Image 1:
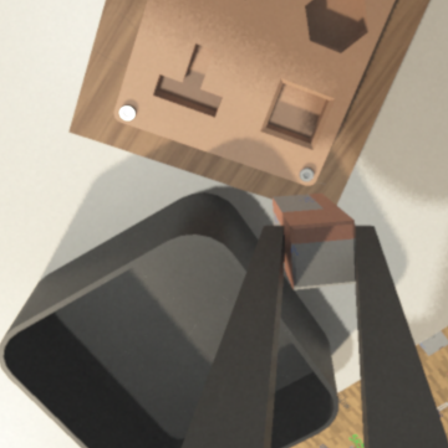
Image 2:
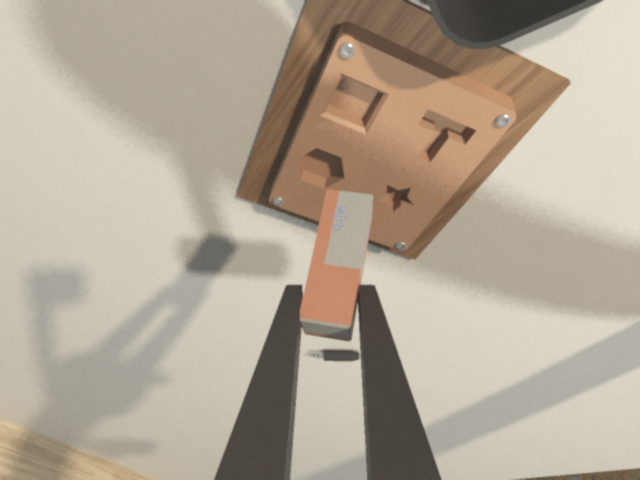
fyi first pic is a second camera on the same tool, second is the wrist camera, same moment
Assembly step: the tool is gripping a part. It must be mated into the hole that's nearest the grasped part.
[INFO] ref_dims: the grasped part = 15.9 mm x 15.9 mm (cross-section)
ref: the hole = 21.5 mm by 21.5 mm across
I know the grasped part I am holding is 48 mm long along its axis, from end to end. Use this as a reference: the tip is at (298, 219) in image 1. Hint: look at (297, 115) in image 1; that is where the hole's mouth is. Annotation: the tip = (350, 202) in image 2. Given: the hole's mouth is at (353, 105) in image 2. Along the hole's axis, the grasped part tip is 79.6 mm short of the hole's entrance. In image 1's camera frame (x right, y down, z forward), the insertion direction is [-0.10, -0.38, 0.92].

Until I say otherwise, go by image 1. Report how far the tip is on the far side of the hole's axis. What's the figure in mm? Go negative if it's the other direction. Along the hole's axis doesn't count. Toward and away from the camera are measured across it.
+10.2
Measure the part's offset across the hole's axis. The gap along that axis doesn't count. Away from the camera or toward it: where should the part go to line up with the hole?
Toward it
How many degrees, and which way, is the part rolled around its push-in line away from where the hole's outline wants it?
23° counterclockwise.
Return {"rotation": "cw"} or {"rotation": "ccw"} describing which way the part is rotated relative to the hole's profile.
{"rotation": "ccw"}
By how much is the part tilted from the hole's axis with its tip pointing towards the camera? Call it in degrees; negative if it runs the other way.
-15
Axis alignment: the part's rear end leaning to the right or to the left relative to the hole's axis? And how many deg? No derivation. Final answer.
Right, 7°
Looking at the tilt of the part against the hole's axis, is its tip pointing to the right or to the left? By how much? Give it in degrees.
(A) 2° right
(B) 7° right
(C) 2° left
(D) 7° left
D
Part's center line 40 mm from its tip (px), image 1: (319, 248)
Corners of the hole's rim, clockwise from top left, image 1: (283, 84), (329, 101), (311, 145), (265, 129)
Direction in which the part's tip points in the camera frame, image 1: [-0.18, -0.11, 0.98]
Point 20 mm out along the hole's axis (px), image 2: (350, 129)
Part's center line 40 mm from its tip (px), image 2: (330, 308)
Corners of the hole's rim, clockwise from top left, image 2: (341, 77), (383, 95), (364, 130), (324, 114)
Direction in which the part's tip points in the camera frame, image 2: [0.18, -0.88, 0.44]
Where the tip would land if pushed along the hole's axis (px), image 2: (363, 85)
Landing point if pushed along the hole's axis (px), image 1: (288, 139)
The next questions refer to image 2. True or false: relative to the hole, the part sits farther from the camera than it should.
False
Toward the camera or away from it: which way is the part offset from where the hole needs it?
Toward
